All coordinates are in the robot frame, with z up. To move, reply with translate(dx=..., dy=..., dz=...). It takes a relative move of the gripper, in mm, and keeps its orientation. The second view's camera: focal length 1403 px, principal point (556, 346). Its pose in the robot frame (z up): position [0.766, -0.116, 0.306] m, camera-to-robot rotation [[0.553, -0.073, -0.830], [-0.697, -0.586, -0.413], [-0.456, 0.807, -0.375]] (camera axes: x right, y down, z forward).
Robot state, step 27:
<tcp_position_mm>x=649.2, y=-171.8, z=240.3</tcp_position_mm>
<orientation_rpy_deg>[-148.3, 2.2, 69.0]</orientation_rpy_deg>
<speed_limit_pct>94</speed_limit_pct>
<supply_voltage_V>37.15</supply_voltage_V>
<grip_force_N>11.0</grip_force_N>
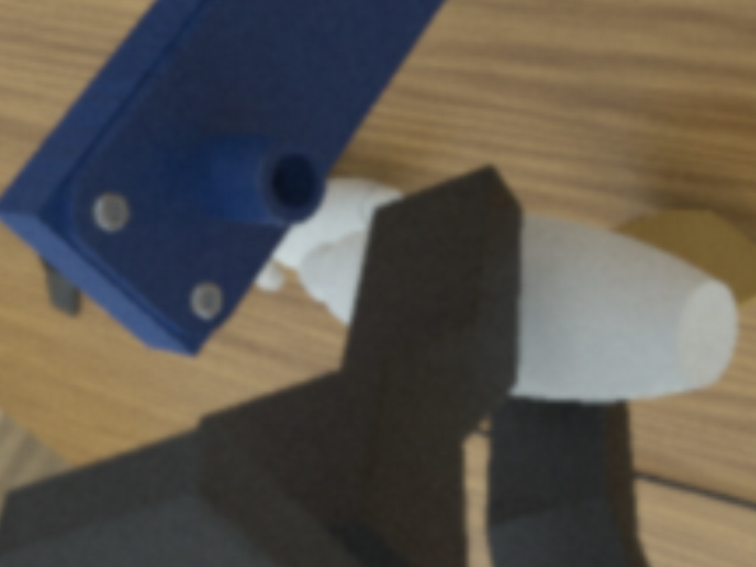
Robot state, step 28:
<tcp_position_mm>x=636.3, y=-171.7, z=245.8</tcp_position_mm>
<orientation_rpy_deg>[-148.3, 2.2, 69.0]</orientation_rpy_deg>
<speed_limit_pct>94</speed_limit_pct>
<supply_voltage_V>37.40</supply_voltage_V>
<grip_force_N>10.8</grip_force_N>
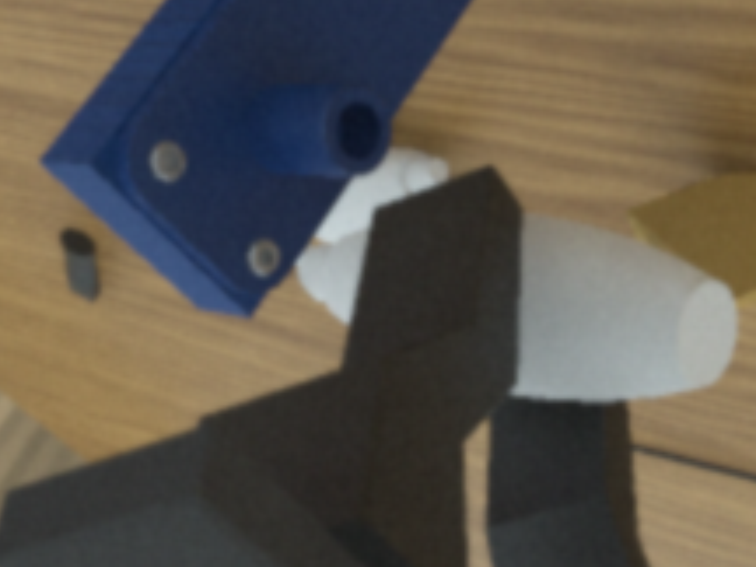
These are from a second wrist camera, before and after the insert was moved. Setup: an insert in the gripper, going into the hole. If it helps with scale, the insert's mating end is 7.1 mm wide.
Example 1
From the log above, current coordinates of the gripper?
x=636.3, y=-171.7, z=245.8
